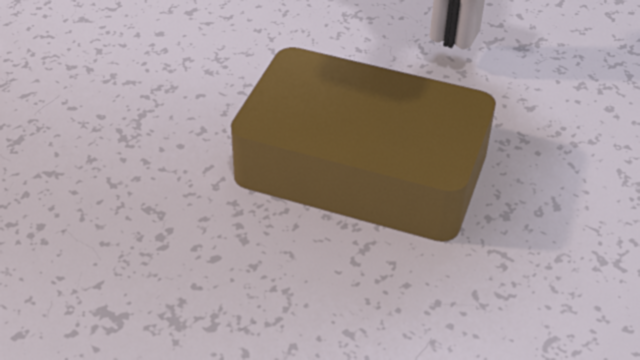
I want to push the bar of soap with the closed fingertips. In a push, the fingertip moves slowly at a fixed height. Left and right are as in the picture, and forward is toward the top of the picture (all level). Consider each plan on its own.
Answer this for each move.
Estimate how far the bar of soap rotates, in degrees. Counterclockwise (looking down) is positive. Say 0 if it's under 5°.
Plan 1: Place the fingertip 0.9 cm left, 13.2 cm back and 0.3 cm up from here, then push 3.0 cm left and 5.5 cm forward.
15
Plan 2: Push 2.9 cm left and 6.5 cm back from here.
-15
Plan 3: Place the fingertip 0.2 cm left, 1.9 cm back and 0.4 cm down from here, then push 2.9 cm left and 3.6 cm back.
0
